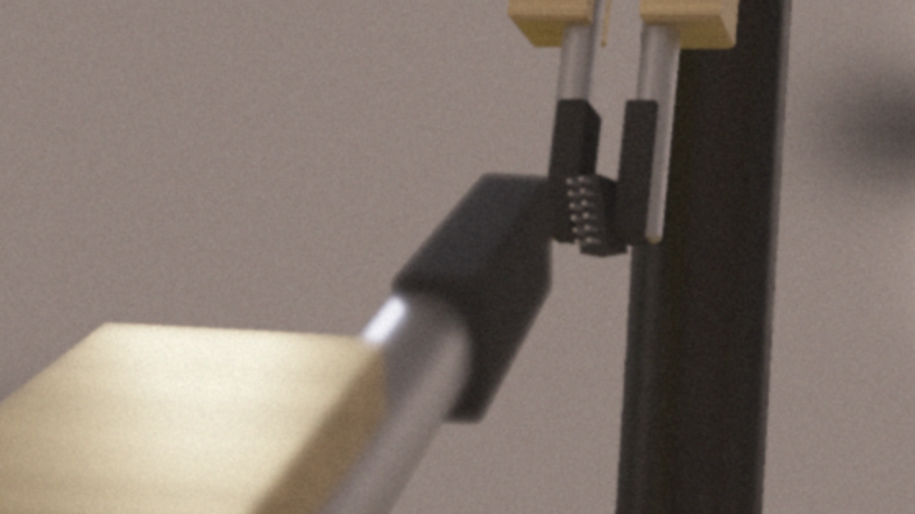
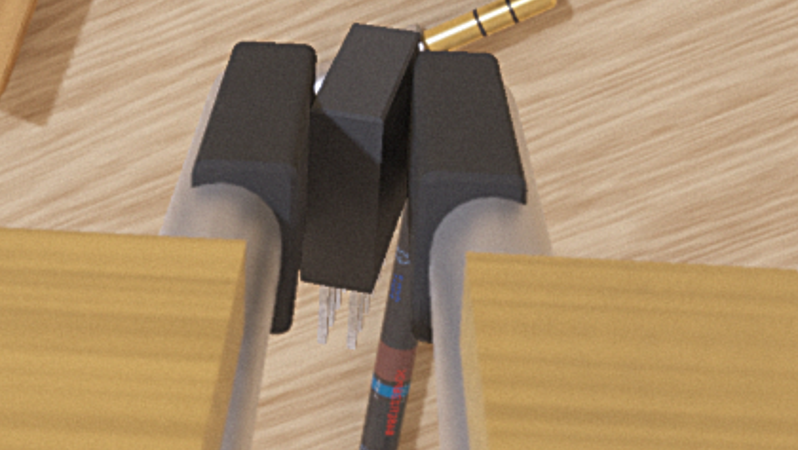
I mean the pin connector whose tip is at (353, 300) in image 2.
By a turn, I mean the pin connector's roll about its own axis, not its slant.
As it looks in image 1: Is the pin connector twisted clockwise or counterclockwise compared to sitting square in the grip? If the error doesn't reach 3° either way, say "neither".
counterclockwise
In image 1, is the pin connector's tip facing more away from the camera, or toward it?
toward
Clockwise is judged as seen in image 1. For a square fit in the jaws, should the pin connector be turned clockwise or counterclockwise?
clockwise
